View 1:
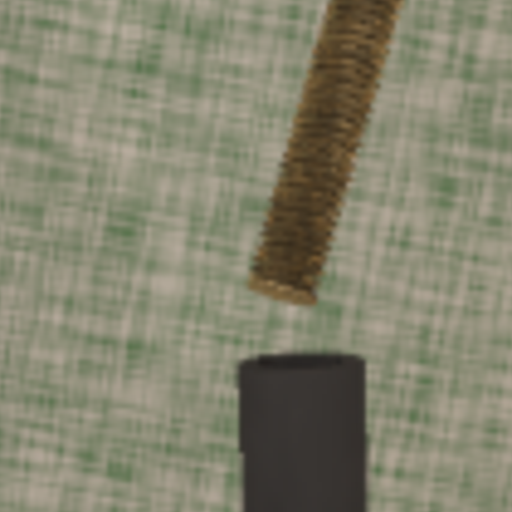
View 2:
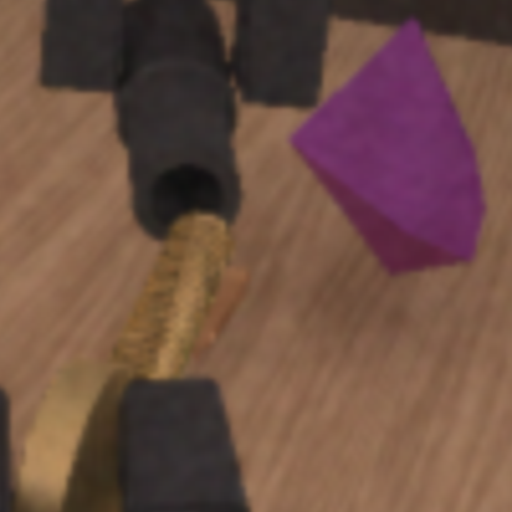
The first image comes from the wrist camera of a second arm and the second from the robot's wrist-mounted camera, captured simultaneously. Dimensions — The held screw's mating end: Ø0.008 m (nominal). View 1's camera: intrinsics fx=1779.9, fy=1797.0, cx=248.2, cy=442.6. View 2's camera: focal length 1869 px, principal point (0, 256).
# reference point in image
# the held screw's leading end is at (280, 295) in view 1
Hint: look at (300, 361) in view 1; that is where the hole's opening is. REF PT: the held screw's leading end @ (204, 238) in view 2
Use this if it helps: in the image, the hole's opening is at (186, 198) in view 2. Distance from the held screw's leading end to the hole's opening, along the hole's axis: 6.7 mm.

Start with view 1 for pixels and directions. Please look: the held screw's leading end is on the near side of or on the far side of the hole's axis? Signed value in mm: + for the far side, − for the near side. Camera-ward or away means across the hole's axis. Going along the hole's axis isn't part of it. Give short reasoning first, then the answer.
View 1: leading end at (280, 295), hole at (300, 361)
View 2: leading end at (204, 238), hole at (186, 198)
Let g be the gap along the axis, d the offset away from view 1's camera, and s the offset to the right in view 1
s ≈ -2.0 mm
In view 1 it looks 6.9 mm out along the axis: 0.99 g + 0.16 d = 6.9
In view 2 it looks 4.9 mm out along the axis: 0.42 g + 0.89 d - 0.19 s = 4.9
Solving: g = 6.7 mm, d = 1.9 mm
=> 1.9
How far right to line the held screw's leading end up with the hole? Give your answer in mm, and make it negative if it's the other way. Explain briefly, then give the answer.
Leading end at (280, 295), hole at (300, 361)
Gap along the axis ≈ 6.7 mm
Pushed straight in, it lands at (282, 359)
Its miss has a component of 18.7 px left
Scale that way ≈ 9.56 px/mm
Offset = 18.7 / 9.56 = 2.0 mm
=> 2.0
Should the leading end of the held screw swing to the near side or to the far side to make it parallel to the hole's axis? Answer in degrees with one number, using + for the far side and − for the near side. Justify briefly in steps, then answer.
If it were straight, the held screw would be seen about 83° from end-on
It's seen about 99° from end-on
Its rear end leans 99 - 83 = 16° to the far side, so its leading end points to the near side
=> 16
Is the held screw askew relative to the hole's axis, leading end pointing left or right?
Left
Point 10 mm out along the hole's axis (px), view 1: (297, 264)
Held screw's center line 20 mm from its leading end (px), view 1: (333, 112)
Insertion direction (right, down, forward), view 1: [0.04, 0.98, 0.20]
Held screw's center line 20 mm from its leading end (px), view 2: (152, 351)
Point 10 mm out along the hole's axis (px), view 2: (190, 234)
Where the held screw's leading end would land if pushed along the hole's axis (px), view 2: (200, 214)
